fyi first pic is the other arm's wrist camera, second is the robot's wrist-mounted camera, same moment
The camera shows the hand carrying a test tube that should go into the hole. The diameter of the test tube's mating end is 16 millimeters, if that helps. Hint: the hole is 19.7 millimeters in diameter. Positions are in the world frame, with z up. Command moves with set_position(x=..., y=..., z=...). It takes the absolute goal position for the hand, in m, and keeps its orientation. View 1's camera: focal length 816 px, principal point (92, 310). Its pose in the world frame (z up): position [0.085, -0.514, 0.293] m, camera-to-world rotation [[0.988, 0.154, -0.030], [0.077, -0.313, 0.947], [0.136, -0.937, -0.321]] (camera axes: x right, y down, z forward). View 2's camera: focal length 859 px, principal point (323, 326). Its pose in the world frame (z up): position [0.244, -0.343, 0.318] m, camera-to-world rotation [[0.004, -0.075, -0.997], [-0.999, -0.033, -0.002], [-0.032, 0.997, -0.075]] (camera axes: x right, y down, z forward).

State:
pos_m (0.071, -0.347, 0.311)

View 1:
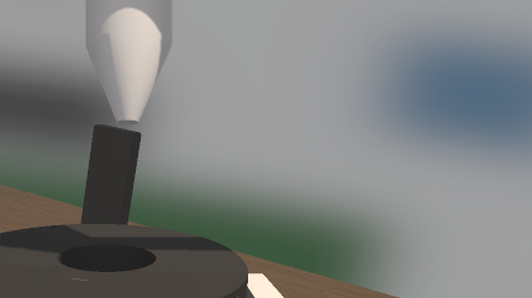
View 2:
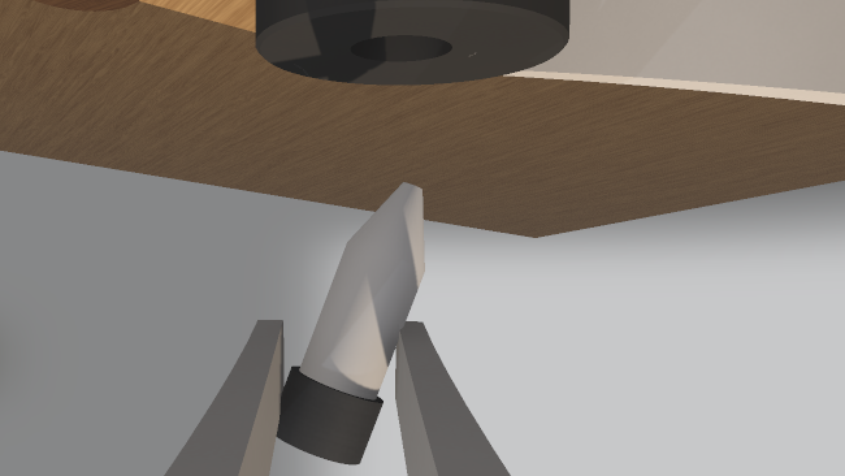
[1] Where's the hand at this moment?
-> (0.071, -0.347, 0.311)

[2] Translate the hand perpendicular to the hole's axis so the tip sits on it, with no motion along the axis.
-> set_position(x=0.067, y=-0.345, z=0.311)
